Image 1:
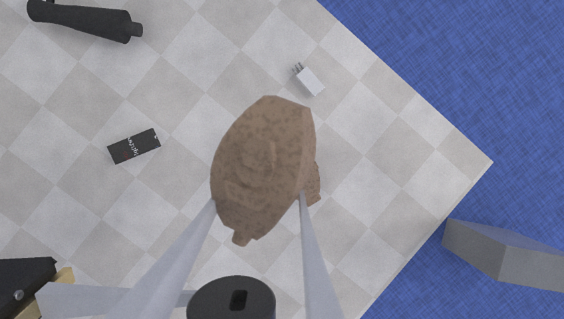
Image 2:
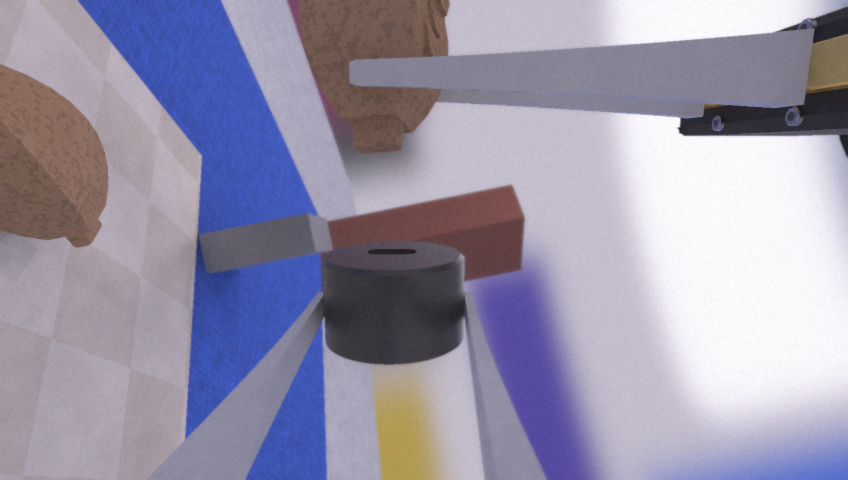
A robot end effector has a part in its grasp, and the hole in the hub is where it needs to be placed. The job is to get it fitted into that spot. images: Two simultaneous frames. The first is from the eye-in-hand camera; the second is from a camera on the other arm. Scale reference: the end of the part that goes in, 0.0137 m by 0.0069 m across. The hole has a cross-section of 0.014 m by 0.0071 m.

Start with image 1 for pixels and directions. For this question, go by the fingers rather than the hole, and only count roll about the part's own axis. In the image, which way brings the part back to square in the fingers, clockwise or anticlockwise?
anticlockwise

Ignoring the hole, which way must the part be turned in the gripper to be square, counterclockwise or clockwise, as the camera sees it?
It must be turned counterclockwise in the gripper.

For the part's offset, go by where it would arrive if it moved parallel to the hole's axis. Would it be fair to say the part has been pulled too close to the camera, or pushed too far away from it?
pushed

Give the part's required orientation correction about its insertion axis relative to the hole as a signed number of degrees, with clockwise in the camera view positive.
-16°

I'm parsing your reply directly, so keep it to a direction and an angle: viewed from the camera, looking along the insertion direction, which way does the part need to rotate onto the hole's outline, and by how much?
counterclockwise 16°

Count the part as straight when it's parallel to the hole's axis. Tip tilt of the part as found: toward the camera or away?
As found, the tip is tilted 3° away from the camera.

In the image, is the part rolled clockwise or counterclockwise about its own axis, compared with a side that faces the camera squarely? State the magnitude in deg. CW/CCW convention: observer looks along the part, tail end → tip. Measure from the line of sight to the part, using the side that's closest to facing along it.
Clockwise, 14°

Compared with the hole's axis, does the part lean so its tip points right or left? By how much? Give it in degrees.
Left, 17°

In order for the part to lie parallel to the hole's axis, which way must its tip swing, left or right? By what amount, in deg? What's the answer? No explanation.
Right, 17°

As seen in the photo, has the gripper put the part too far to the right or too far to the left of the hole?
It has put it too far to the right.

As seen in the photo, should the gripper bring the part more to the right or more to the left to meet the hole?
It should bring it more to the left.
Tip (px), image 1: (243, 238)
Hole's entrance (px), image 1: (238, 299)
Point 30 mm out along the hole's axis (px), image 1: (236, 241)
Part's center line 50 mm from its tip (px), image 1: (278, 132)
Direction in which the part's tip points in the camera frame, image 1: [-0.32, 0.91, 0.26]
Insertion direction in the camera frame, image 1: [-0.02, 0.96, 0.27]
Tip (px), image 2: (377, 148)
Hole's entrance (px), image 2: (392, 251)
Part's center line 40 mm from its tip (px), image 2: (380, 15)
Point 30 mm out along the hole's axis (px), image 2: (390, 145)
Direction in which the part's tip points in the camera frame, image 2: [-0.01, 0.99, -0.12]
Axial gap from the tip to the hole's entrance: 29.1 mm
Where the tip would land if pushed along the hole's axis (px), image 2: (379, 249)
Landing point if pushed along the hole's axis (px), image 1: (244, 294)
